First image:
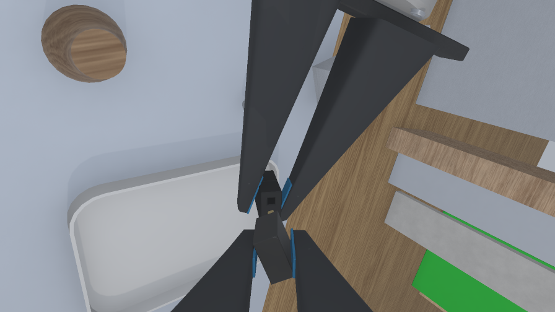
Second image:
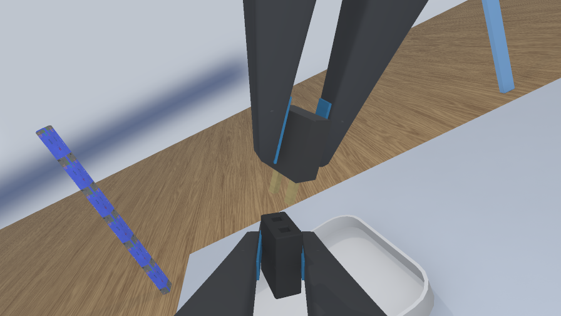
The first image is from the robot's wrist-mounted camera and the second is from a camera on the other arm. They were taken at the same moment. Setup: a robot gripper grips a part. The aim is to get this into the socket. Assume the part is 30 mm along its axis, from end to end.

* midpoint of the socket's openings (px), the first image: (271, 209)
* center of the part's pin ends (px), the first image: (275, 221)
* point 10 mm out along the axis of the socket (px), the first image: (275, 221)
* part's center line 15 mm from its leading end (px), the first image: (274, 238)
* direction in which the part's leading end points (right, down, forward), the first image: [0.00, -0.26, 0.97]
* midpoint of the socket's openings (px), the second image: (280, 223)
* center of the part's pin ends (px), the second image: (281, 197)
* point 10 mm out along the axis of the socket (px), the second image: (281, 196)
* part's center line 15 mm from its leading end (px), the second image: (291, 156)
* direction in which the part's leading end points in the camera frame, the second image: [-0.22, 0.92, 0.33]
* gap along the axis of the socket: 9.8 mm
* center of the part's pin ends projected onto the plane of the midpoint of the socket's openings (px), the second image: (280, 223)
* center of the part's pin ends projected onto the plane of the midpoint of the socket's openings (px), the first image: (271, 209)

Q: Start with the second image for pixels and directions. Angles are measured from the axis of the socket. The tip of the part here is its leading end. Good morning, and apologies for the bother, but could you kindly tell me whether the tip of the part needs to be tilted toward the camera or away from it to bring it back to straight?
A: Toward

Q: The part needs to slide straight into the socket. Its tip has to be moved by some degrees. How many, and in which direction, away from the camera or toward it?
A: 3 degrees, toward the camera.

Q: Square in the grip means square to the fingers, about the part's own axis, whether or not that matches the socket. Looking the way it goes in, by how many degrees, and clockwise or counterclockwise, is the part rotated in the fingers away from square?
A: It's rotated 22° counterclockwise away from square.

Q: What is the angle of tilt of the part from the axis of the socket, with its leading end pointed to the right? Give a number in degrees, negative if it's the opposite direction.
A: -12

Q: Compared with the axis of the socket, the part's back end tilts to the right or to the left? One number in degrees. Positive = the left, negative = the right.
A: -12

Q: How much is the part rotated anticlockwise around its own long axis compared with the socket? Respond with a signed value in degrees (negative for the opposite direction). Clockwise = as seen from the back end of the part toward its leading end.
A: 22

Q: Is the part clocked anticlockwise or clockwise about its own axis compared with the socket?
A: anticlockwise

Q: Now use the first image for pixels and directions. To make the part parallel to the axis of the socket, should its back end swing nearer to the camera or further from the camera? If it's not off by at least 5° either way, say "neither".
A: further

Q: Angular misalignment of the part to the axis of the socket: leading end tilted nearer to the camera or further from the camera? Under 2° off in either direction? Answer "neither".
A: further
